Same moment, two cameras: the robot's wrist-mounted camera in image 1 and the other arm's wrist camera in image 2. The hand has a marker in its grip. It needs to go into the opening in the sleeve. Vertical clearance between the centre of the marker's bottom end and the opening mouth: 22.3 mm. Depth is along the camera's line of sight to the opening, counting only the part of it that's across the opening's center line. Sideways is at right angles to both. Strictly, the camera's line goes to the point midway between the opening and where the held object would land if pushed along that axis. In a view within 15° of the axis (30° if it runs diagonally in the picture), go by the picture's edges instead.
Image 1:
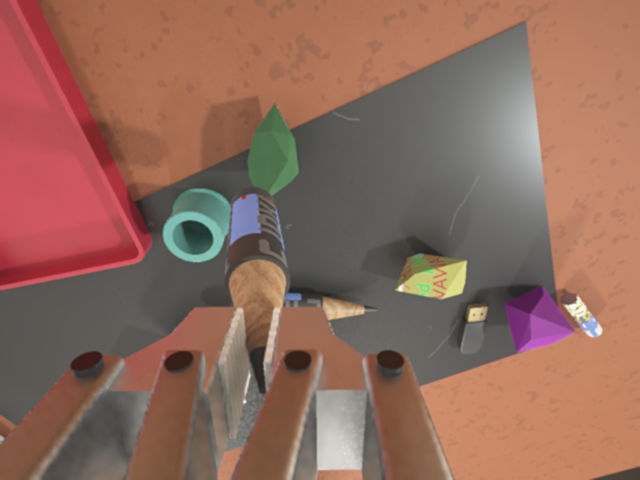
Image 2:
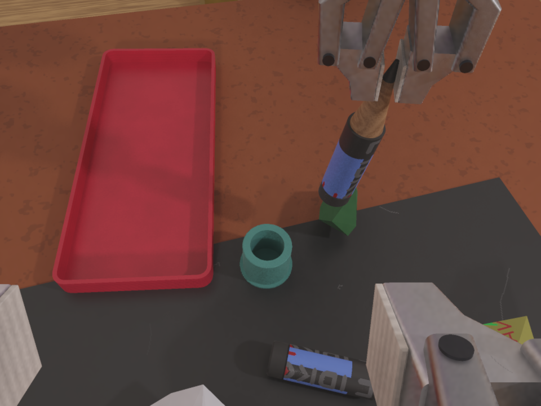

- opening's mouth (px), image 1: [193, 238]
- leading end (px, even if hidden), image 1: [253, 206]
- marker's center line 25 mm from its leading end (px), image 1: [254, 233]
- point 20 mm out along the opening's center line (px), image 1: [182, 259]
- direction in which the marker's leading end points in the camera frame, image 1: [-0.18, -0.46, 0.87]
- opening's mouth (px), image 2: [267, 245]
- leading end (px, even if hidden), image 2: [333, 194]
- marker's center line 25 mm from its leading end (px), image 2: [346, 167]
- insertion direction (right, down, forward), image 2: [-0.04, 0.54, 0.84]
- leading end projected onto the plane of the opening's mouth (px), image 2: [327, 214]
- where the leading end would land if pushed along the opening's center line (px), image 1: [257, 187]

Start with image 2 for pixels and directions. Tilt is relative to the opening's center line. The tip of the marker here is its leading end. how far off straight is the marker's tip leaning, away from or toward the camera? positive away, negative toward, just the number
-2°

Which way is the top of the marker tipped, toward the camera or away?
away

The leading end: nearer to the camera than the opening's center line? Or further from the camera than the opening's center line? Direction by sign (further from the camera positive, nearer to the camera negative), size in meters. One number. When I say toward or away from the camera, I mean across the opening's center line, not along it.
+0.028

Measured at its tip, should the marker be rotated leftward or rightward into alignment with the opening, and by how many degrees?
Rightward, 6°

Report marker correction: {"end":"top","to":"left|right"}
{"end":"top","to":"left"}

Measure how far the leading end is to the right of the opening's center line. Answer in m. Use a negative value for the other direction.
+0.032

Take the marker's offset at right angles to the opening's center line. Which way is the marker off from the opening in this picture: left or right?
right

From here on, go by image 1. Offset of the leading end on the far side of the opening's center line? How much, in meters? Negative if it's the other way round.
-0.038

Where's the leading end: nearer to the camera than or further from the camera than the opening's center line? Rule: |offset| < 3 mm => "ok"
nearer
